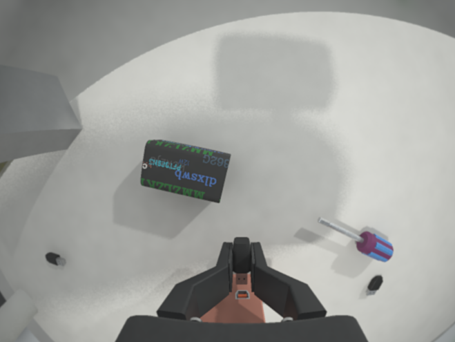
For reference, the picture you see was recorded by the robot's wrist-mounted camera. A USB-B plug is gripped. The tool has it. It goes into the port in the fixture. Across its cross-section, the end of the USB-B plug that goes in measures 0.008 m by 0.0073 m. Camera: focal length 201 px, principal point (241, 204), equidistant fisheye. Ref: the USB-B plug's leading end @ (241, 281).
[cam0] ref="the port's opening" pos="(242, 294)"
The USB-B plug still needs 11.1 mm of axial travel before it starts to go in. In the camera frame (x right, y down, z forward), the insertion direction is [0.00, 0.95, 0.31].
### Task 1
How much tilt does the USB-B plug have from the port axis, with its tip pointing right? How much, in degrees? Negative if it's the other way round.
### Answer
0

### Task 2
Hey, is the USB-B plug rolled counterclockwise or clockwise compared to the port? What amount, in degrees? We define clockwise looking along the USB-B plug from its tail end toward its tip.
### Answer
Hard to tell from this view: probably between 14 degrees clockwise and 19 degrees counterclockwise. A closer look or another angle would help.

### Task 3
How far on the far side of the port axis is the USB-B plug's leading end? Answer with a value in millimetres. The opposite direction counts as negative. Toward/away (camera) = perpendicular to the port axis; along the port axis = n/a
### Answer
+1.9

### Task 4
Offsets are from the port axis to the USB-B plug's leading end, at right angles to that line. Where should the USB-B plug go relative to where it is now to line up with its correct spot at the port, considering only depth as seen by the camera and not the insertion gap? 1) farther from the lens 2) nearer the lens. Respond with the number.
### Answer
2
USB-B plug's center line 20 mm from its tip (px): (241, 259)
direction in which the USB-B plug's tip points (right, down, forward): [0.00, 0.95, 0.31]
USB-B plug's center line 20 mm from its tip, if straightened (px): (241, 259)
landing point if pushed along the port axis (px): (241, 292)
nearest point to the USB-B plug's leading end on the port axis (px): (242, 283)
